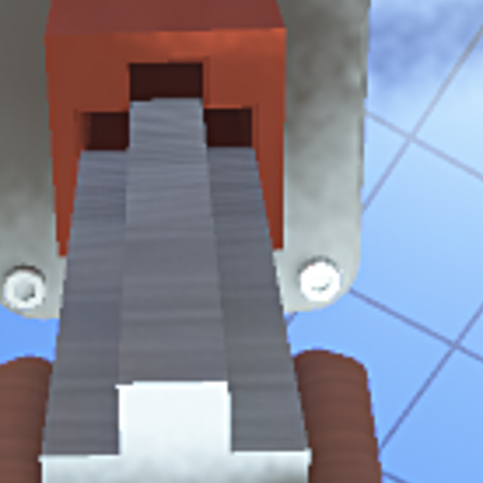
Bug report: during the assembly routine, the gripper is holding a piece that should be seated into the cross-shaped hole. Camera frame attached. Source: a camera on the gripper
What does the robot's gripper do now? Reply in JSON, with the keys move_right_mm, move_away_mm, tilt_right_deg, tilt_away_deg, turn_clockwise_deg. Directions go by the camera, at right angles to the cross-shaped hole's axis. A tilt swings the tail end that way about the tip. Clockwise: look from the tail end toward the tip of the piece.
{"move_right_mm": 0.1, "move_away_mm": -0.1, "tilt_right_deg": 0, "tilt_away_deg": 0, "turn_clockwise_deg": 0}
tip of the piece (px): (168, 183)
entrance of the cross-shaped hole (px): (167, 147)
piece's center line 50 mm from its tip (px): (174, 442)
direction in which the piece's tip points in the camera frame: [0.00, -0.45, 0.89]
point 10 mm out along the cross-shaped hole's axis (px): (169, 180)
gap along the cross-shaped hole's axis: 10.5 mm
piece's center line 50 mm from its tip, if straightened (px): (180, 442)
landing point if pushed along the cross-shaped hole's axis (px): (166, 147)
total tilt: 0°
